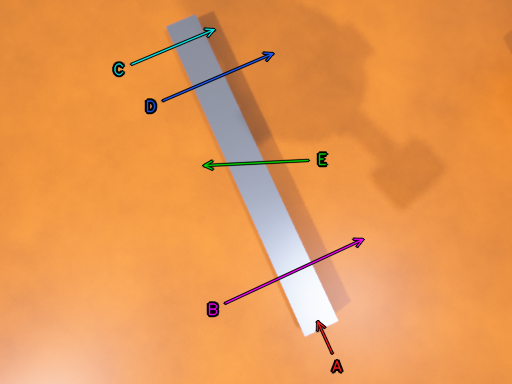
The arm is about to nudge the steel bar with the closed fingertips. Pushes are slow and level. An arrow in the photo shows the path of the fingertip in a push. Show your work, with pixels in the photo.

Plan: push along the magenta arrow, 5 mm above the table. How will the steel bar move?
Center of mass: [247, 166]
Path: [225, 303] to [362, 239]
Looking along the push, its line passes 81 mm right of the center of mass.
Pushing on the right turns it counterclockwise.
Answer: It slides, and turns counterclockwise by about 30° (seen from above).
